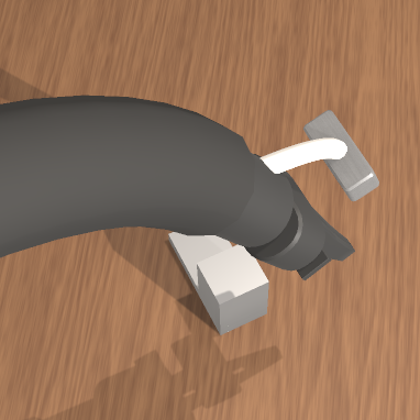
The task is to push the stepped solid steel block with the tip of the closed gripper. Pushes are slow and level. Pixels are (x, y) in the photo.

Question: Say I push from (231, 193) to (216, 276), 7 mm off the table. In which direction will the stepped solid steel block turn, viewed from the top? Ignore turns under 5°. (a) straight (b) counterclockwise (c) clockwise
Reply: b
